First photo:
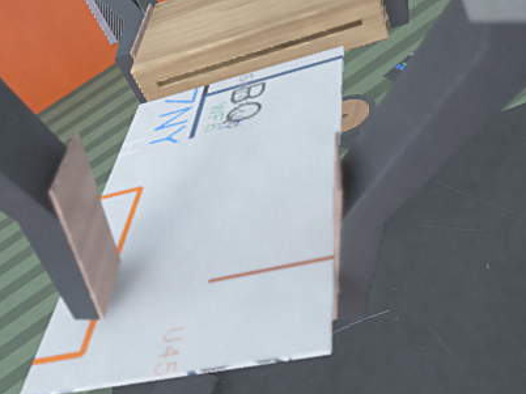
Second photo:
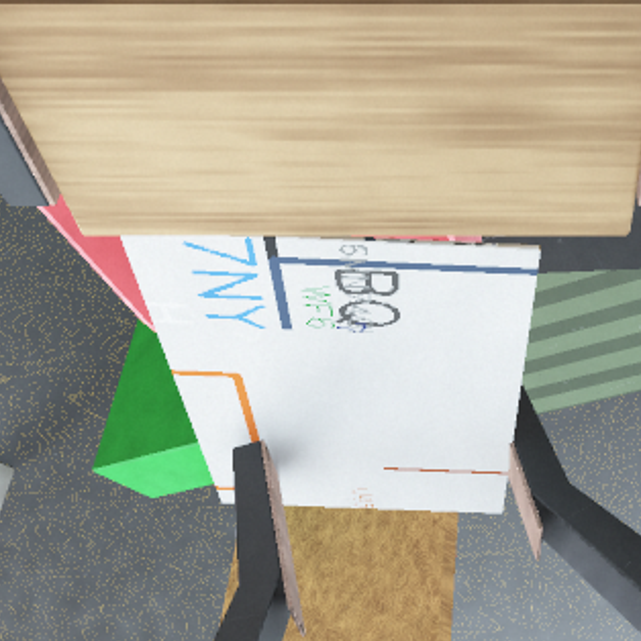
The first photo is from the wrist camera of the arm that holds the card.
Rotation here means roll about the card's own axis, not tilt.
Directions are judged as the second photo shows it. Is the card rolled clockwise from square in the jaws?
yes
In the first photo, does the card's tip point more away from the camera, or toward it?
away
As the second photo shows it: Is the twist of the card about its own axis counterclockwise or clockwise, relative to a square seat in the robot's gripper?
clockwise
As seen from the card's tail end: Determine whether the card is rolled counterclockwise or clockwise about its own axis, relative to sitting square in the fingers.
counterclockwise
